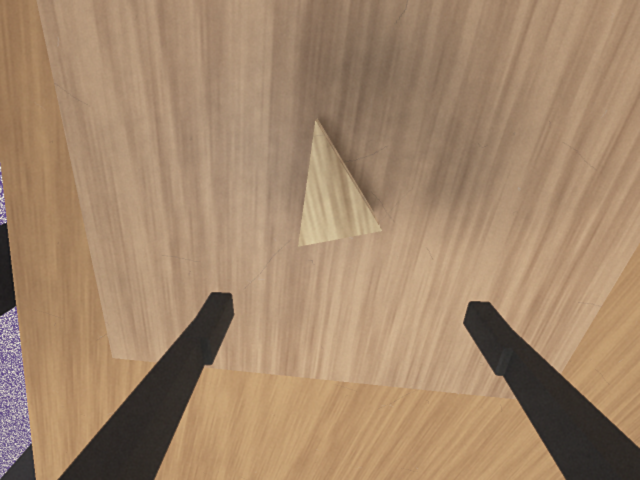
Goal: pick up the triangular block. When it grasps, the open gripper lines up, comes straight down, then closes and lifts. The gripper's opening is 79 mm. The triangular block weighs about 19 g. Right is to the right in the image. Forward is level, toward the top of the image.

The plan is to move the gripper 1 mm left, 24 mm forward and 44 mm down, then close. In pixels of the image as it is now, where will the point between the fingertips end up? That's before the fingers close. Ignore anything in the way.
(341, 204)

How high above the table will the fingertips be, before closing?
33 mm

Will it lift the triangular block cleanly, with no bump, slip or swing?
No.
